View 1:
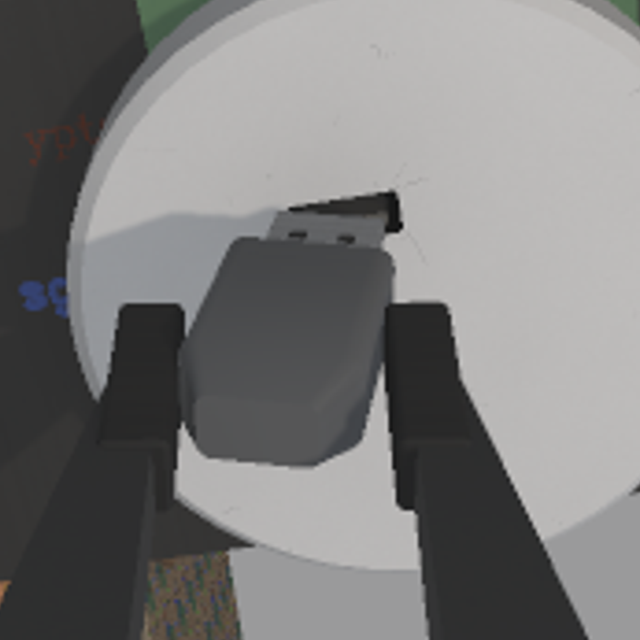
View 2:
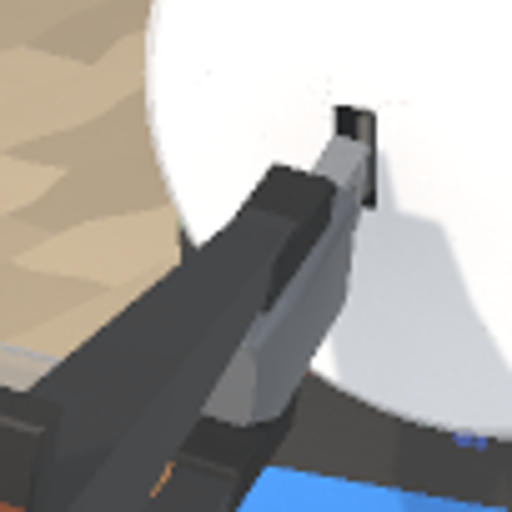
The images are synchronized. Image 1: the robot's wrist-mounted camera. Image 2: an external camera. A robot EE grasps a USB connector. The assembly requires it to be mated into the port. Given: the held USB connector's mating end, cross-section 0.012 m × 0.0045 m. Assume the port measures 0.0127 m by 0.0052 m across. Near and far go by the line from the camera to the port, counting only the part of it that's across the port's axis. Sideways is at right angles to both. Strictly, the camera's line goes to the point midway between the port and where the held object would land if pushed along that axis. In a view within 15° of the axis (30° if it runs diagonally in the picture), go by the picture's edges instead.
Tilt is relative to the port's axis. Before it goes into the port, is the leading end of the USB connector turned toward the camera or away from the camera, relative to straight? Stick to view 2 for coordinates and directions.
toward
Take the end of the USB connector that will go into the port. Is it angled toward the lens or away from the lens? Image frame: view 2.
Toward the lens
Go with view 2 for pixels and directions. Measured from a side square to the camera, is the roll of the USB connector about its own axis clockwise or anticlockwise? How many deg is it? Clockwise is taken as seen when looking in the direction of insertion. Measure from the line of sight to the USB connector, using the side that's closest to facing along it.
anticlockwise, 18.9°
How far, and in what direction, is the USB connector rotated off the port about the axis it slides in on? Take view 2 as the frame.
9.9 degrees clockwise
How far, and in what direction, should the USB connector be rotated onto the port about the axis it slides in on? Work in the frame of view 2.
9.9 degrees counterclockwise
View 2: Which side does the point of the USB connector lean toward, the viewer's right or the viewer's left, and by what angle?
The viewer's left, 6.7°
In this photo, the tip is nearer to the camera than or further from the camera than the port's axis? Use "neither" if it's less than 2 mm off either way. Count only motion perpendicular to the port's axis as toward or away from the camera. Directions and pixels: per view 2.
neither
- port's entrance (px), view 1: [344, 219]
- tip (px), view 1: [330, 231]
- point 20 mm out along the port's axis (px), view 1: [349, 302]
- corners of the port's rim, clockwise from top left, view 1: [284, 207], [397, 189], [403, 231], [292, 249]
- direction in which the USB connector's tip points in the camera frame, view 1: [0.18, -0.49, 0.85]
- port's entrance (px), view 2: [355, 157]
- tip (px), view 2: [346, 179]
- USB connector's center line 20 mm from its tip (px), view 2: [287, 277]
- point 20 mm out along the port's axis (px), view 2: [293, 226]
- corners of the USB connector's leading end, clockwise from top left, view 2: [333, 132], [369, 143], [359, 225], [323, 214]
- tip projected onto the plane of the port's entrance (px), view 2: [354, 170]
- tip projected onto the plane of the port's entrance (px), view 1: [330, 221]
